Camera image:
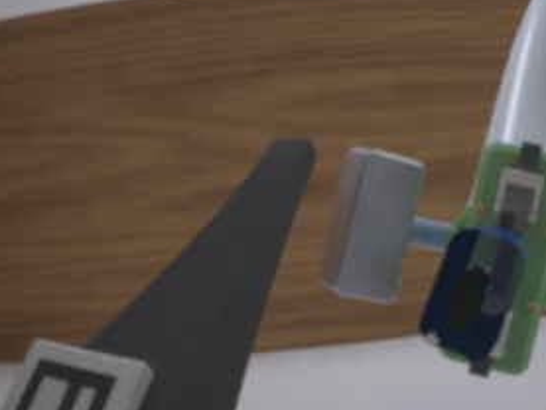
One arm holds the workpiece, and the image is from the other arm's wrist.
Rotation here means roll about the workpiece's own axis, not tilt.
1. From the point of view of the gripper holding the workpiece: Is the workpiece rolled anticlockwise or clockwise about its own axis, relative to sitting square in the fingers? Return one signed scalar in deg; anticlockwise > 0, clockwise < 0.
+7
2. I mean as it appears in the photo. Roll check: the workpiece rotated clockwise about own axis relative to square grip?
Yes
